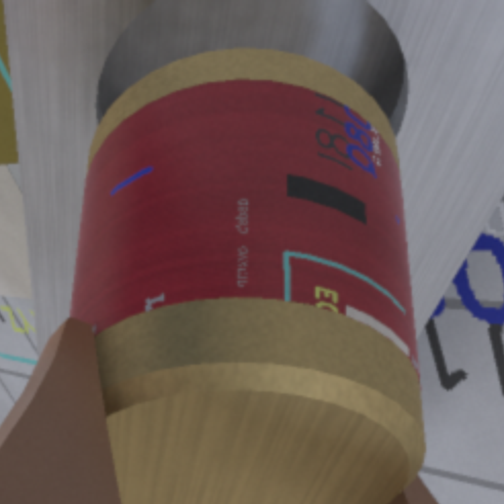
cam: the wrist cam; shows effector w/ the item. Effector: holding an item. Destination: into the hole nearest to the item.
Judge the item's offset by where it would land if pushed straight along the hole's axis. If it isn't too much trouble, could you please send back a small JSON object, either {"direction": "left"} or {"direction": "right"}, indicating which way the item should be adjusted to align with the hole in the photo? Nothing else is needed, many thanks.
{"direction": "right"}
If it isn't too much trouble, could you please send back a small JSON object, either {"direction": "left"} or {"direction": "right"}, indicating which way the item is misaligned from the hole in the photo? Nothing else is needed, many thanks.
{"direction": "left"}
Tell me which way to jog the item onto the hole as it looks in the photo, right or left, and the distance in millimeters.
Right, 1.8 millimeters
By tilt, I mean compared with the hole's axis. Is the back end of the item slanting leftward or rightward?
It slants leftward.
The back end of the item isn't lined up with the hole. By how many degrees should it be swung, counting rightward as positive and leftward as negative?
+2.3°
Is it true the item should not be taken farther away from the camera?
No
